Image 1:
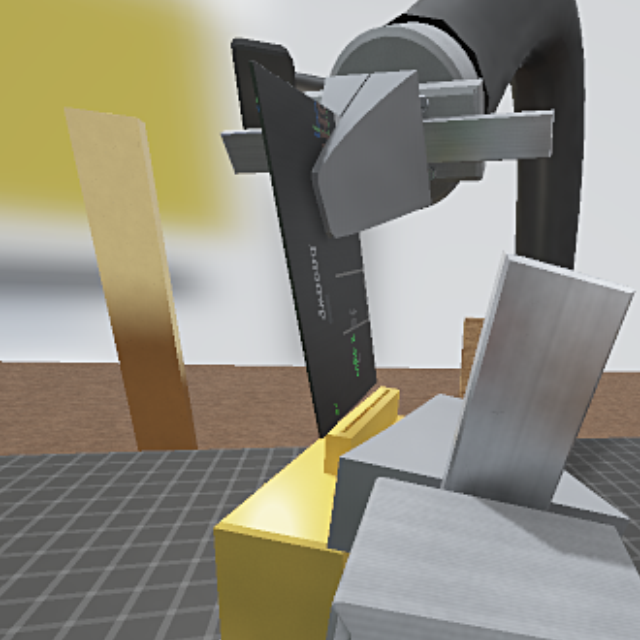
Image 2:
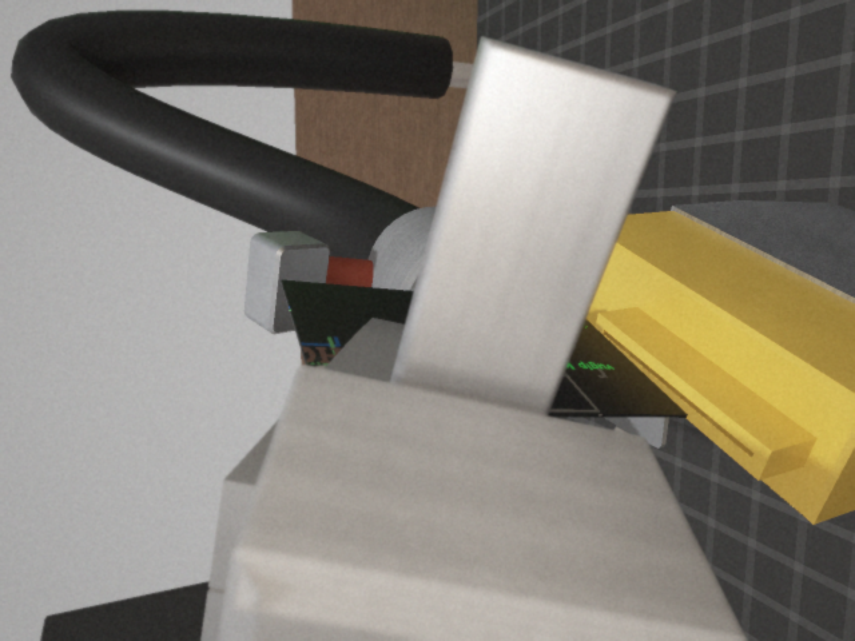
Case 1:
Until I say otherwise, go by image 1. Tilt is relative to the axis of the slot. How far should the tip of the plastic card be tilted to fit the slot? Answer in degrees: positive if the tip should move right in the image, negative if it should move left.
-11°
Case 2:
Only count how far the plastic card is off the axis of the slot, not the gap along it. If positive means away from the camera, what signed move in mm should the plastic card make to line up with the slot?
+13 mm
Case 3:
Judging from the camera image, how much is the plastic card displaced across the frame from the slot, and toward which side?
6 mm toward the left
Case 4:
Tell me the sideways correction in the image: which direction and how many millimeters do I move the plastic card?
Right, 6 mm
